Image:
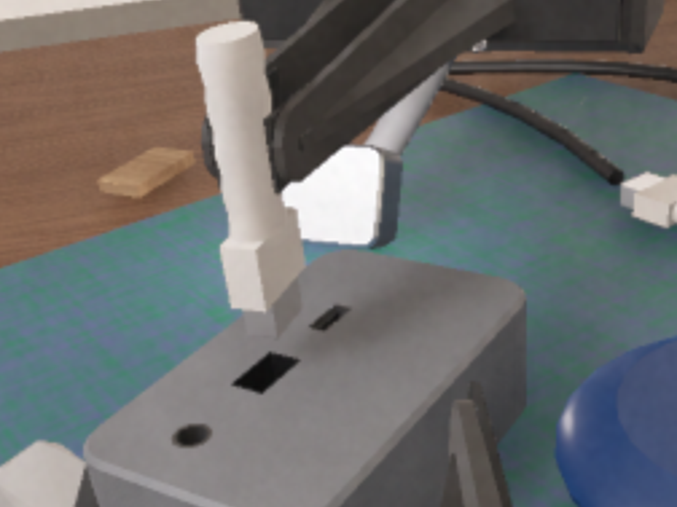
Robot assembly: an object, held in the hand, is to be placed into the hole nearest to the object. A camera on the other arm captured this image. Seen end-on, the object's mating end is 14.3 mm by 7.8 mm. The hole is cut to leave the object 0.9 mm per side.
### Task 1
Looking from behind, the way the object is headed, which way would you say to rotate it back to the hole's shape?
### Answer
Clockwise.
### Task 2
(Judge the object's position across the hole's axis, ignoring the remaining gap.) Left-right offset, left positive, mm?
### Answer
-4.2 mm
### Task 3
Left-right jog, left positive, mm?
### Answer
4.2 mm
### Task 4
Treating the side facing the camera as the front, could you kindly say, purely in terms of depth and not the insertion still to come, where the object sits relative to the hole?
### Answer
Behind it
